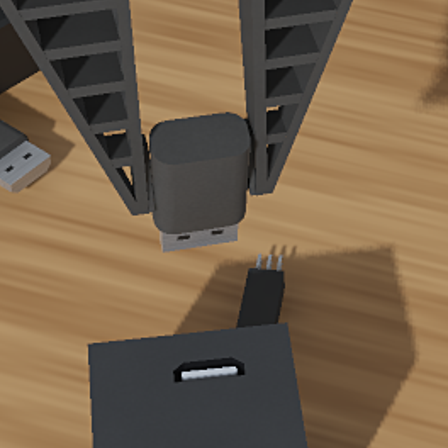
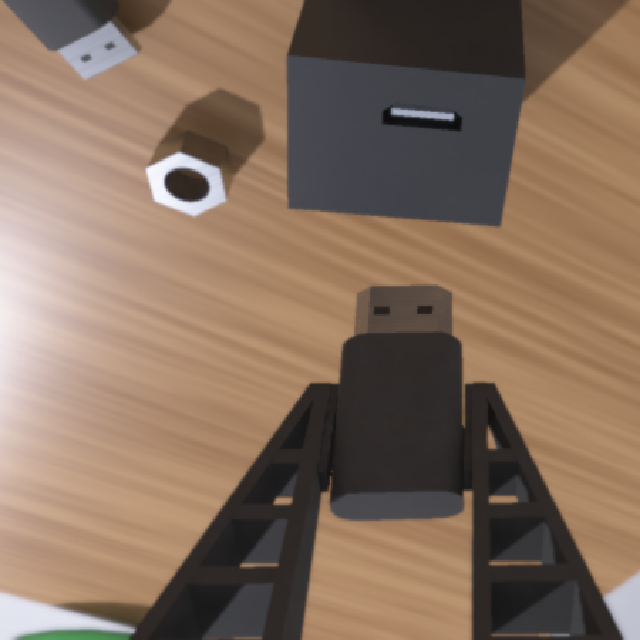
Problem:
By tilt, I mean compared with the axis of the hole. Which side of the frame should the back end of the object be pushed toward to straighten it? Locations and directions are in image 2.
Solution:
Left

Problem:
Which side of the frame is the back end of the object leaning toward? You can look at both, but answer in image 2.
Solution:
Right

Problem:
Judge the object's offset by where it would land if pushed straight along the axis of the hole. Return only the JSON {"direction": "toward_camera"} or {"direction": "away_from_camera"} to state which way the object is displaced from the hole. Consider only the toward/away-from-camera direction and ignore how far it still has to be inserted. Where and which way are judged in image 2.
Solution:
{"direction": "away_from_camera"}

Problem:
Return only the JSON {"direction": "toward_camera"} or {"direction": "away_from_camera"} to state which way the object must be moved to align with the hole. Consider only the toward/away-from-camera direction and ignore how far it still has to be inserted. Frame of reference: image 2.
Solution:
{"direction": "toward_camera"}

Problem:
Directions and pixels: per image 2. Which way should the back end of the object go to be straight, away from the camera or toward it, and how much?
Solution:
Toward the camera, 11.6 degrees.

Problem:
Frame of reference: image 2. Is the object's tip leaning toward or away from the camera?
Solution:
It's leaning toward the camera.

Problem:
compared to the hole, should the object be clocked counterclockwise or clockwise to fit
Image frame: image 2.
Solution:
clockwise

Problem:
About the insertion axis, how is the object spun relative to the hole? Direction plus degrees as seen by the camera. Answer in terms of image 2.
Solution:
CCW 5.9°
